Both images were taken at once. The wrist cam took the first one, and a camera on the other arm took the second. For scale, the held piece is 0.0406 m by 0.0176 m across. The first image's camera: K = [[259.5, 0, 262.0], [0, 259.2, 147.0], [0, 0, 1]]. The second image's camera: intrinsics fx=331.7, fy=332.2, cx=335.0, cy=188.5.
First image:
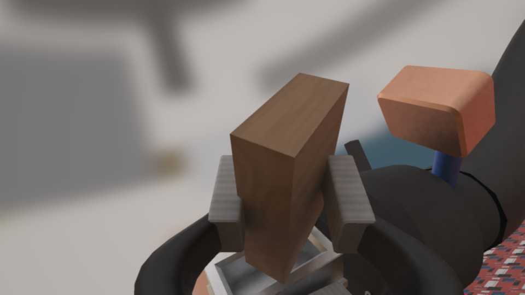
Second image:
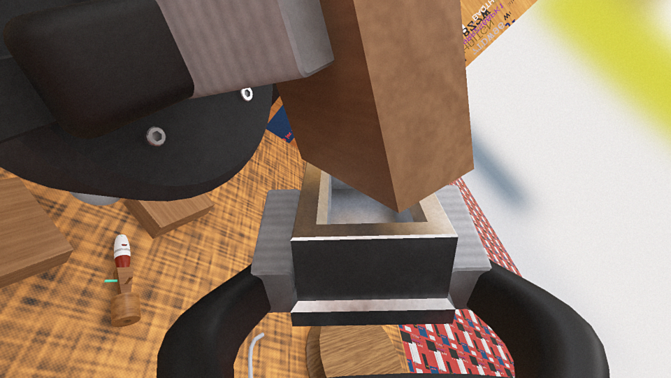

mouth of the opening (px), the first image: x=270, y=257
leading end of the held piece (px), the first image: x=287, y=233
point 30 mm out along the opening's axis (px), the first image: x=261, y=205
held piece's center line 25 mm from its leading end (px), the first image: x=290, y=197
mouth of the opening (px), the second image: x=363, y=174
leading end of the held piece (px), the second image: x=371, y=163
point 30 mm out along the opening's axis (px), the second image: x=365, y=50
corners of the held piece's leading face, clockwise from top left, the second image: x=301, y=159, x=356, y=134, x=474, y=169, x=399, y=213
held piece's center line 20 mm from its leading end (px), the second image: x=350, y=72
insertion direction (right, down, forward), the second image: [0.03, 0.88, 0.47]
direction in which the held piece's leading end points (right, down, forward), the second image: [0.26, 0.85, 0.45]
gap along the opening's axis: 7.6 mm
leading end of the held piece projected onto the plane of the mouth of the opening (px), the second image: x=371, y=193
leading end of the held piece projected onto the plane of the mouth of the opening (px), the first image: x=288, y=245
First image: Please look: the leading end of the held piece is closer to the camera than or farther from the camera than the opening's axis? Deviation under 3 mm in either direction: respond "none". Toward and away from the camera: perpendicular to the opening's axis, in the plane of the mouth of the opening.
farther
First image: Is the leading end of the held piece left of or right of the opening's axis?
right
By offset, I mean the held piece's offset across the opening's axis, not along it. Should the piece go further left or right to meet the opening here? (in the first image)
left
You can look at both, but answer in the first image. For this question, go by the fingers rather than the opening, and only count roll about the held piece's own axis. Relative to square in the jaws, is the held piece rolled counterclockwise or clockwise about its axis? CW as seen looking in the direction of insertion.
clockwise
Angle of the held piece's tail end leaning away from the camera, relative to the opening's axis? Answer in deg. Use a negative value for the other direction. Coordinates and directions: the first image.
-12.3
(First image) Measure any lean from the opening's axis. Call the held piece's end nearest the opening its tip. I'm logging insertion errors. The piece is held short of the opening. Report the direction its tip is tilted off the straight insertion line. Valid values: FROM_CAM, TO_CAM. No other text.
FROM_CAM
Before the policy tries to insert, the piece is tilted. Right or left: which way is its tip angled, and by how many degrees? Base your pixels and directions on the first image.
Left, 5.6 degrees
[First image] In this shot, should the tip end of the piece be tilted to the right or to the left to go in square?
It should be tilted to the right.
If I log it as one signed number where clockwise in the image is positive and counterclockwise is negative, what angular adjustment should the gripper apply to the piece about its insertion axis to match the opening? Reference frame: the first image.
29.8°
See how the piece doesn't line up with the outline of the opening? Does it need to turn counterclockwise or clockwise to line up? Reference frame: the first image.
clockwise
